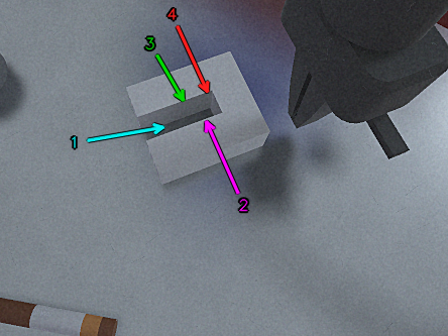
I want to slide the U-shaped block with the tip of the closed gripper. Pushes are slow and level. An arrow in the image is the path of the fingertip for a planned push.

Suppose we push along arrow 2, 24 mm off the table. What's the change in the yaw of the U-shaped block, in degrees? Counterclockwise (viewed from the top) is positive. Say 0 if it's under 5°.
0
